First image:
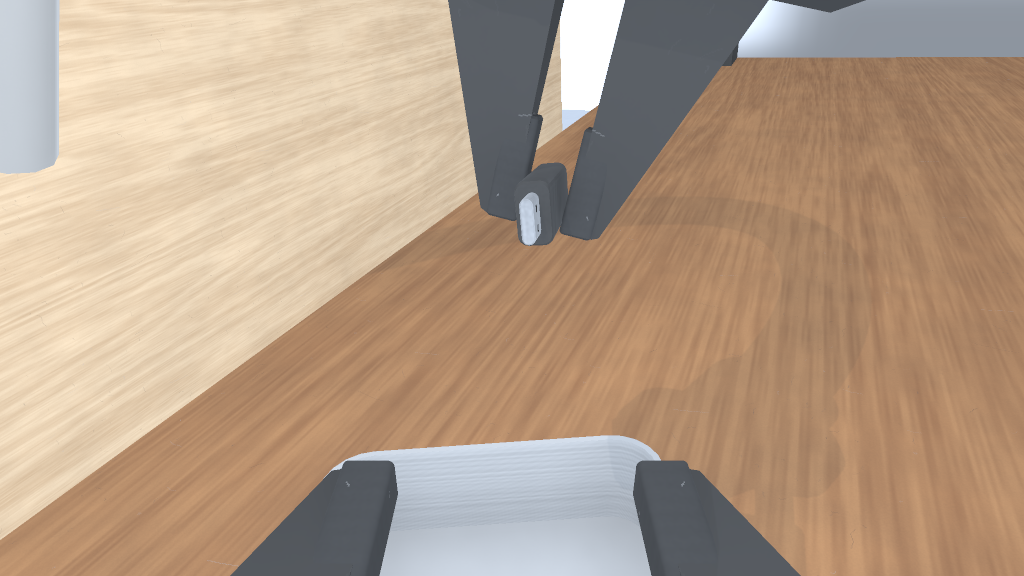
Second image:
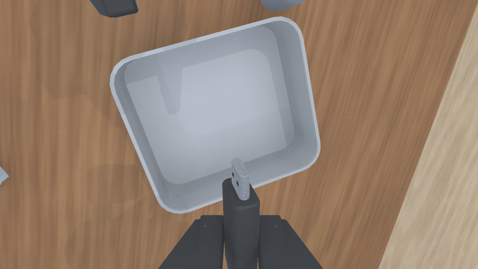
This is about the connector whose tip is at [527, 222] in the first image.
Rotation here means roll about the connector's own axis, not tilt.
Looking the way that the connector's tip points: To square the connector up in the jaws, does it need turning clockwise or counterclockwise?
Counterclockwise
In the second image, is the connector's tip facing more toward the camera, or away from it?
Toward
